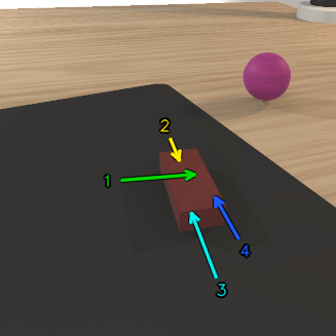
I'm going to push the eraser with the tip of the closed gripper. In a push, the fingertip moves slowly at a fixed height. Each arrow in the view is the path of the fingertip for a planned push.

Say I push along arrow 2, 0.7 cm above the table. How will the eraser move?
It slides along with almost no turn.
